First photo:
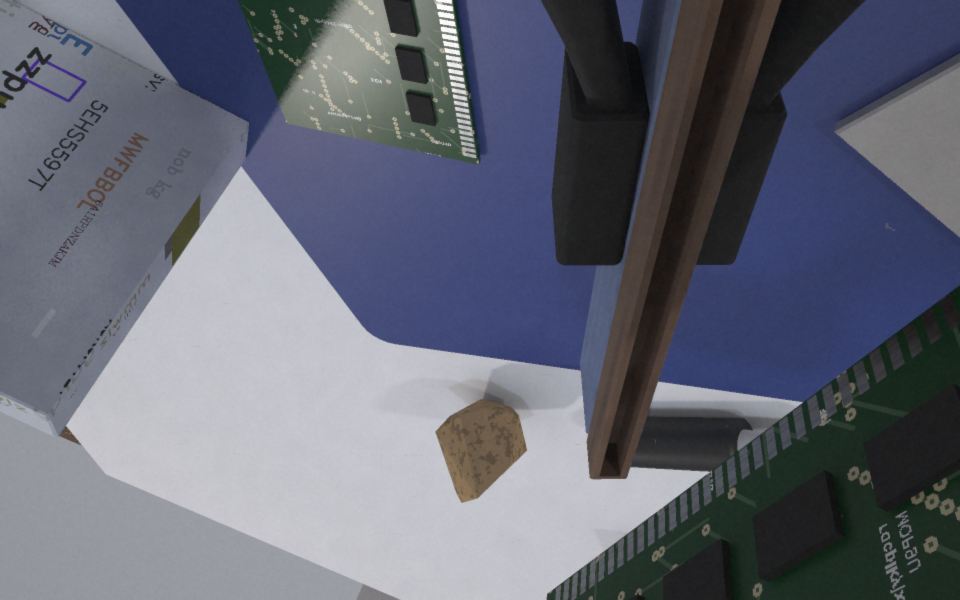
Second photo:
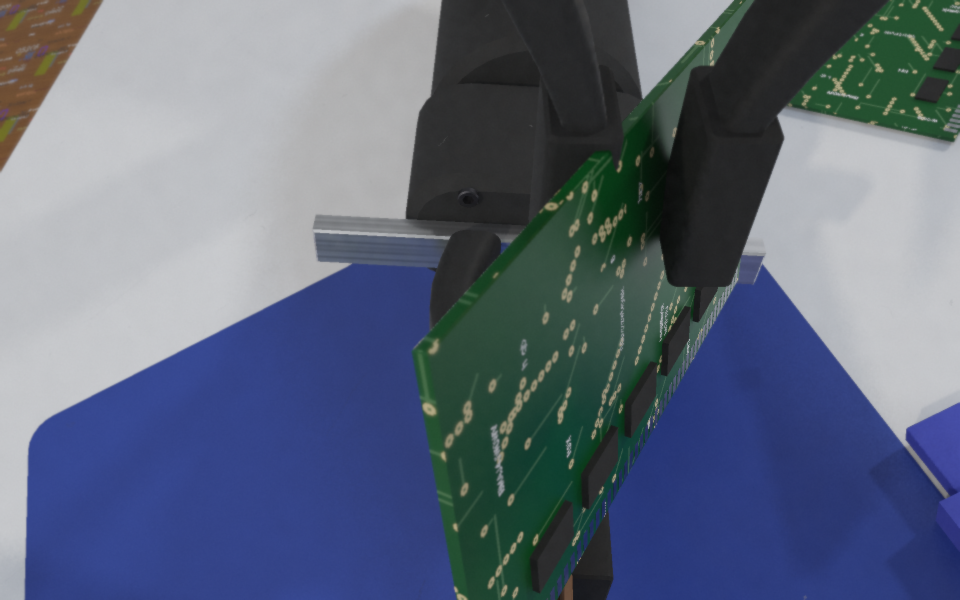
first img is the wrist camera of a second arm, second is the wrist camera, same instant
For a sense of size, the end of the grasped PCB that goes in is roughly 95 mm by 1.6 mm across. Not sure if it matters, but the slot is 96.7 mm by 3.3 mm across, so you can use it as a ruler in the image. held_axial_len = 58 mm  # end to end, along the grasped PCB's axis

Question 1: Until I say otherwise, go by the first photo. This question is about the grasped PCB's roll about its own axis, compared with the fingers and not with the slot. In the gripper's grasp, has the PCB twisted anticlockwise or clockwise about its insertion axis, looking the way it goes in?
Clockwise

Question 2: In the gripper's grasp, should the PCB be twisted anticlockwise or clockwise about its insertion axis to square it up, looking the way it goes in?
Anticlockwise

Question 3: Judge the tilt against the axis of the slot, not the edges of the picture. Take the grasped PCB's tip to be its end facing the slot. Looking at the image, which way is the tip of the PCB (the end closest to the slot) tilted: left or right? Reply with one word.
right

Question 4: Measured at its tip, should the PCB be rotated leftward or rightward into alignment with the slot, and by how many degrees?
Leftward, 3.7°

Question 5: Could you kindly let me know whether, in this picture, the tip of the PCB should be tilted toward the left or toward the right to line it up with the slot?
The tip should be tilted toward the left.

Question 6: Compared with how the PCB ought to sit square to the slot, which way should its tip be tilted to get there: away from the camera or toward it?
Toward it

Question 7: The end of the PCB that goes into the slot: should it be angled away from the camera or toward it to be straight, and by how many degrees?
Toward the camera, 14.1°

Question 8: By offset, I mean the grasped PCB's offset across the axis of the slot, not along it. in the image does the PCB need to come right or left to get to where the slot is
left

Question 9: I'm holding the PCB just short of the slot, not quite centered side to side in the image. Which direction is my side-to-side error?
Rightward.

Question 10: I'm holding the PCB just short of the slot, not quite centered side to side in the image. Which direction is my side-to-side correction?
Leftward.

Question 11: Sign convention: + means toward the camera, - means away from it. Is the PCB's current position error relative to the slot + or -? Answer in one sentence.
The error is +.

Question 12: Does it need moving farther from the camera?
Yes.

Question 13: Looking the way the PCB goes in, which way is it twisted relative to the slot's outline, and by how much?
Clockwise, 28.1°
